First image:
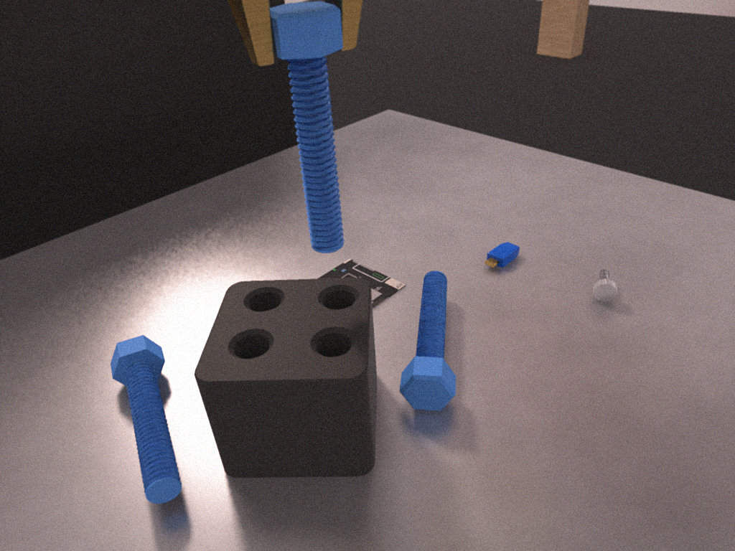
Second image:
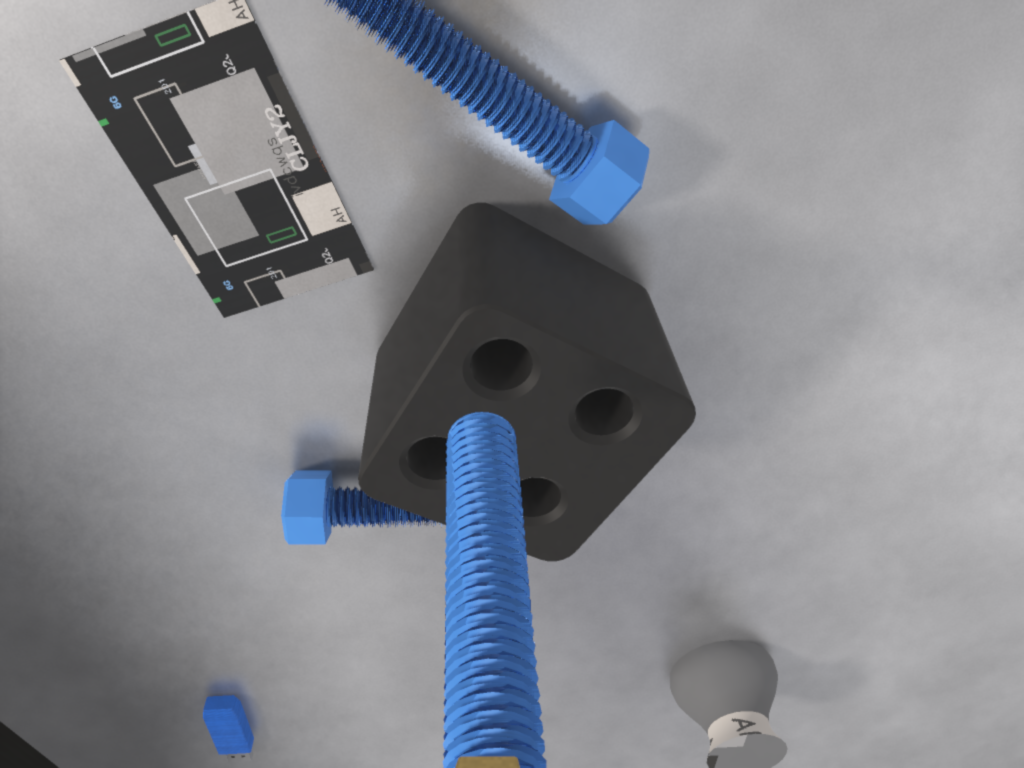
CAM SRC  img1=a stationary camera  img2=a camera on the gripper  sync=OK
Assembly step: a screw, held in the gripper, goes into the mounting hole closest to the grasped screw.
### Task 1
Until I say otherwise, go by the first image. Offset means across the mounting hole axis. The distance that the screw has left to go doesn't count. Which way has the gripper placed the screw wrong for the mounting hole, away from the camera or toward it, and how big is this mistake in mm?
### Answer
Away from the camera, 6 mm.
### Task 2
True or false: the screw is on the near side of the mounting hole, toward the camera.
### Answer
False
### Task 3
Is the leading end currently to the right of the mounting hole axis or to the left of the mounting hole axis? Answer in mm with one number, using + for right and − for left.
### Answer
-2
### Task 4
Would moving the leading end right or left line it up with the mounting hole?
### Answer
Right
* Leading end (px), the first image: [327, 245]
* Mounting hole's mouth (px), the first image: [338, 296]
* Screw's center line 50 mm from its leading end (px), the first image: [316, 144]
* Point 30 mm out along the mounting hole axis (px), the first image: [332, 244]
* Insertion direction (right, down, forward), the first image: [0.06, 0.82, 0.57]
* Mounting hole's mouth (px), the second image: [501, 369]
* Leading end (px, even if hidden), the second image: [481, 437]
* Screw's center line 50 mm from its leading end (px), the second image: [488, 618]
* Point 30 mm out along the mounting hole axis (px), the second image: [508, 445]
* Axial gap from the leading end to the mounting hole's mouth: 27 mm
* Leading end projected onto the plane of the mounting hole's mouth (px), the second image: [478, 370]
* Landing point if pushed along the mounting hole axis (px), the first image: [332, 290]
